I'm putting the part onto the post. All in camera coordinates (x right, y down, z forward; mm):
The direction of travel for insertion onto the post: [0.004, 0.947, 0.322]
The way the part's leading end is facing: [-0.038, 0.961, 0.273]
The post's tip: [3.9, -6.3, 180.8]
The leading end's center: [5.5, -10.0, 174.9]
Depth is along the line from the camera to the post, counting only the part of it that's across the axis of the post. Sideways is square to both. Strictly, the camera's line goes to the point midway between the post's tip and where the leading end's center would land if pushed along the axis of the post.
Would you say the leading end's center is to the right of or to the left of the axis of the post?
right
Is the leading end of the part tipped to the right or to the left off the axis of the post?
left
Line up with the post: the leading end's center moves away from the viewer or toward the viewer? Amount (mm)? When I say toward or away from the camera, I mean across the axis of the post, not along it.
away, 4 mm
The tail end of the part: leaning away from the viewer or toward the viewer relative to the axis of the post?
away
